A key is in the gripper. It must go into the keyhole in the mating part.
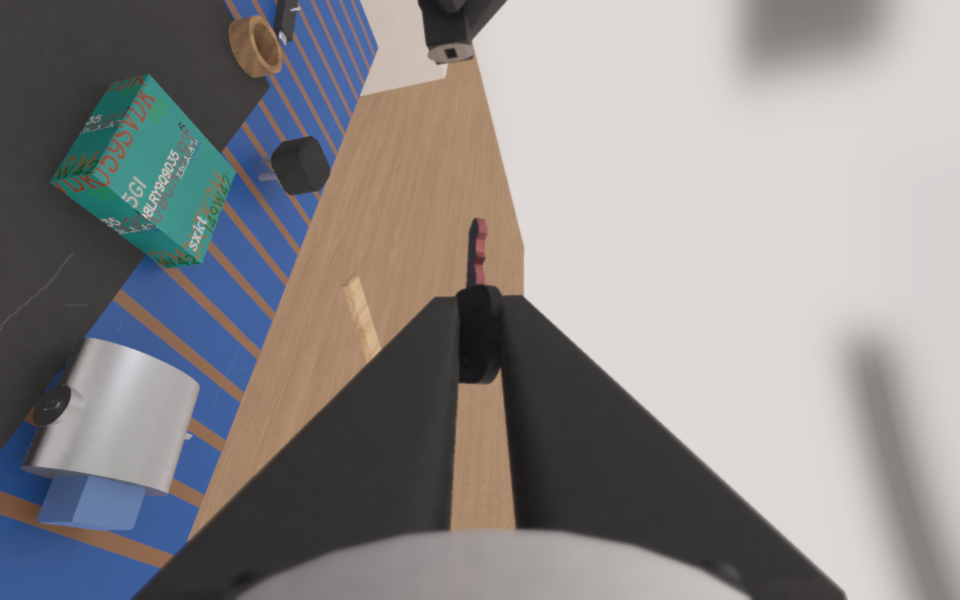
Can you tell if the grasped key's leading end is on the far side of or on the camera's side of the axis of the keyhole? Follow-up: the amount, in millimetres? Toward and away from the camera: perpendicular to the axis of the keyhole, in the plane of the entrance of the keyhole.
5.7 mm to the far side
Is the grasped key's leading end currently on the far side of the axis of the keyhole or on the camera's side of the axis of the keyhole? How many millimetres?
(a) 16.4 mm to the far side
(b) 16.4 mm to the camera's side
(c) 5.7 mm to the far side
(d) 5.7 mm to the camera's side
c
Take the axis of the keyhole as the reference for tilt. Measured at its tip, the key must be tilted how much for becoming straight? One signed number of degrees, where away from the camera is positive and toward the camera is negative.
-15°
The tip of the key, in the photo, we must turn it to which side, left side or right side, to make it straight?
left
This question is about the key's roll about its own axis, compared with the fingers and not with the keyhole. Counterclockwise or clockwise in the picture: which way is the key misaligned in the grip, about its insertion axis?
clockwise
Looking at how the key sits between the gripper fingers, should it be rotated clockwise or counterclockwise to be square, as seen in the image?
Counterclockwise
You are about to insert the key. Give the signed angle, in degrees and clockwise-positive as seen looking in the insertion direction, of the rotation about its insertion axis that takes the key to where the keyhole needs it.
-34°
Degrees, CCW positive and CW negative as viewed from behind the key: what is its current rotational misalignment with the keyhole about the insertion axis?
-34°
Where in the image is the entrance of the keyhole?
(450, 53)
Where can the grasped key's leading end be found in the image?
(478, 219)
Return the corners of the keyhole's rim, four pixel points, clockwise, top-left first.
(443, 49), (454, 47), (458, 57), (447, 58)
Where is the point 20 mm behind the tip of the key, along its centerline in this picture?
(475, 288)
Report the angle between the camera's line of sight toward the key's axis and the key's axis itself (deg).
72
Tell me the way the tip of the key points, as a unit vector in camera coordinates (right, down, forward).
[0.04, -0.99, 0.16]
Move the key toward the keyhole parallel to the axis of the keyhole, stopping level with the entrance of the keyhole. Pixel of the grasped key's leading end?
(460, 60)
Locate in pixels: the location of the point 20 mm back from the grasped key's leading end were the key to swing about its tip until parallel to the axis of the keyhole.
(486, 288)
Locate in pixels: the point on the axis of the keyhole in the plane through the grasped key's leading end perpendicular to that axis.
(470, 219)
